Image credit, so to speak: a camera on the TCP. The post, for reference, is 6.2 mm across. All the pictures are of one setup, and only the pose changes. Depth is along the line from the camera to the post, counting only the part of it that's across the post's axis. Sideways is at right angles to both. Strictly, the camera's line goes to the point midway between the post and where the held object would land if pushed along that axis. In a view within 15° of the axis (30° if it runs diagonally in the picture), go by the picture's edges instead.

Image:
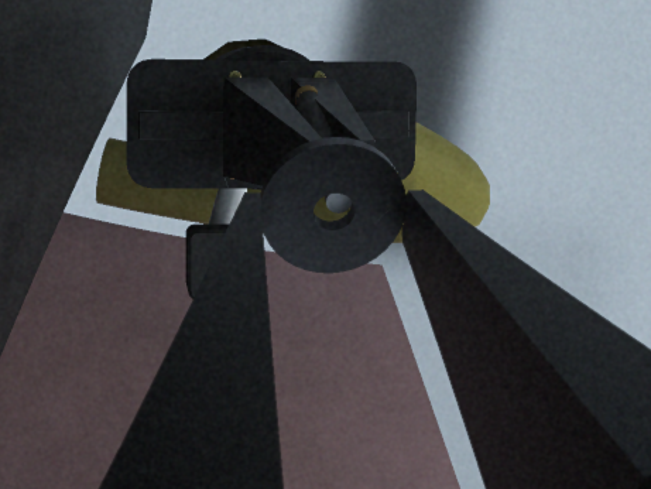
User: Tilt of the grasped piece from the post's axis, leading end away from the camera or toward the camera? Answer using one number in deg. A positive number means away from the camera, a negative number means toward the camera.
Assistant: 1
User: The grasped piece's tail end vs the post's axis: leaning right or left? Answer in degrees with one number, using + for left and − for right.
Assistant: 0
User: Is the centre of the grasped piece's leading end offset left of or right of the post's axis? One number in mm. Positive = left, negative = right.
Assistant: 1.8
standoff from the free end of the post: 0.5 mm

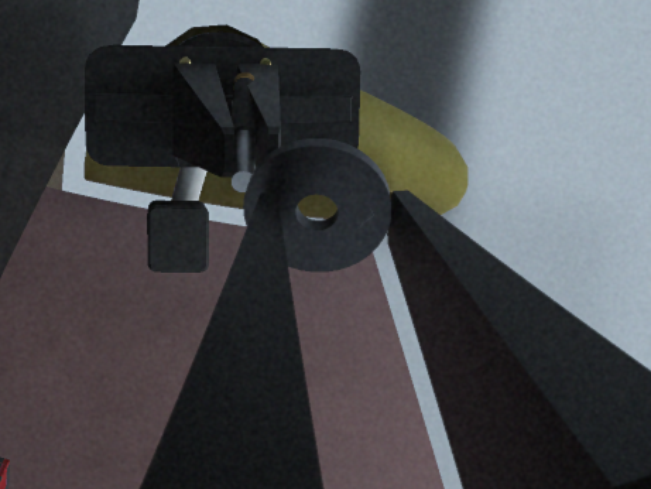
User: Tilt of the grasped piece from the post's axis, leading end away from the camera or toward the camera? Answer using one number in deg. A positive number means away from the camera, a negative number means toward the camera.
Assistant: 1
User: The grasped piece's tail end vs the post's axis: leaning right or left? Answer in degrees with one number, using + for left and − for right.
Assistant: 9
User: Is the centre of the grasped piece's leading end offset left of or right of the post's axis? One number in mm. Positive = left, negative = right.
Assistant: -17.4
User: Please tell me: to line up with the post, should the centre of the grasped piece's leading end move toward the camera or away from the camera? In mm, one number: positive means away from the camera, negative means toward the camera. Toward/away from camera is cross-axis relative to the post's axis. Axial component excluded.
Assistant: 1.9
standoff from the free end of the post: 17.3 mm

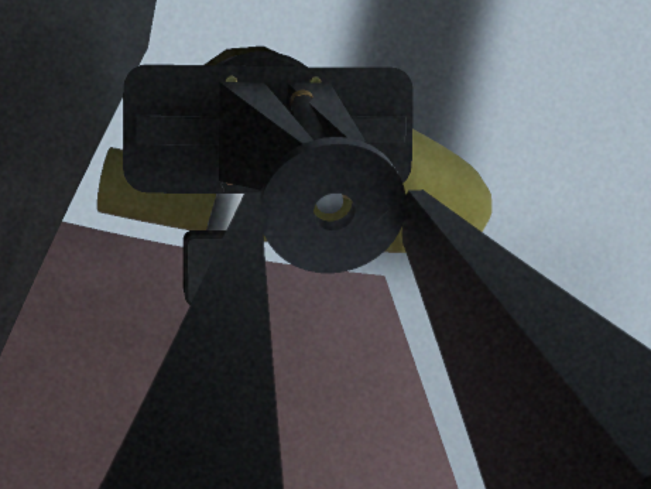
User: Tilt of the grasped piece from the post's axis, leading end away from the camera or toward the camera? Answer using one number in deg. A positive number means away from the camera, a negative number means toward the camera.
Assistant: 0
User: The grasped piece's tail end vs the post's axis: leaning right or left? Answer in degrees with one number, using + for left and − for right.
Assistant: 0
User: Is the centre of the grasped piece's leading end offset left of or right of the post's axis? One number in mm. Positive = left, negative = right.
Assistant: -0.4
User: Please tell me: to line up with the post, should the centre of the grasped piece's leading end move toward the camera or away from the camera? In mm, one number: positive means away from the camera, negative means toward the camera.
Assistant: -0.1
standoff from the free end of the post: 0.7 mm

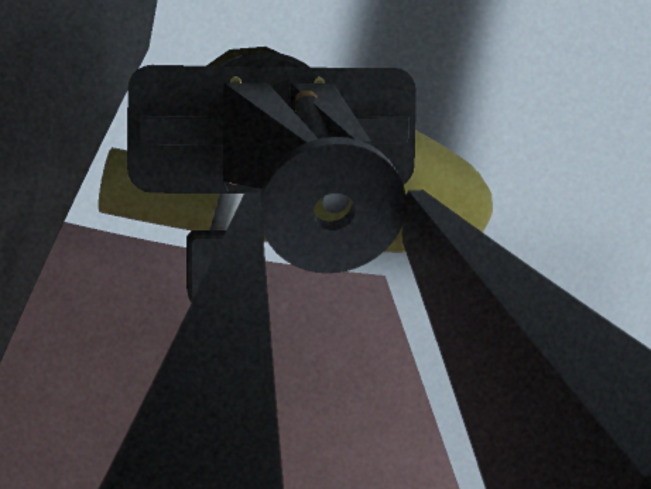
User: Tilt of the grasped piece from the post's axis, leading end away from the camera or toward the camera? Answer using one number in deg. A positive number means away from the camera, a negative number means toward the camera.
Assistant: 0
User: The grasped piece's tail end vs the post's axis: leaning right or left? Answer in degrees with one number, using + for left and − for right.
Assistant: 0
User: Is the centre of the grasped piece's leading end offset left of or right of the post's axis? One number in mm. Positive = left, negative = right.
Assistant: 1.1
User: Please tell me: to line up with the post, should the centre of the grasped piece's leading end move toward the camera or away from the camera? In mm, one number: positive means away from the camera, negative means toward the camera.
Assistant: 0.8
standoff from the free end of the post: 1.8 mm

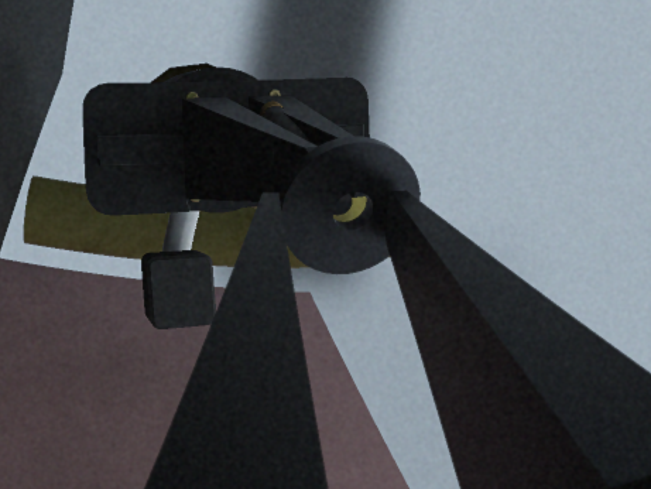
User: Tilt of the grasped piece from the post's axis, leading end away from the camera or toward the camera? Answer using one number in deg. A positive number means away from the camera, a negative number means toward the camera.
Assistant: 0
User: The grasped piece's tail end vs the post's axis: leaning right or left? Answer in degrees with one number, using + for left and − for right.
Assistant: 0
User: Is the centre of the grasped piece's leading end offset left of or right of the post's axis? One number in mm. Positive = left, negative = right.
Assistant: -1.3
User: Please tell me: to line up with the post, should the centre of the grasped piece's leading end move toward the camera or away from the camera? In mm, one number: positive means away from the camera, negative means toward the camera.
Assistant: 0.2
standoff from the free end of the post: 2.3 mm
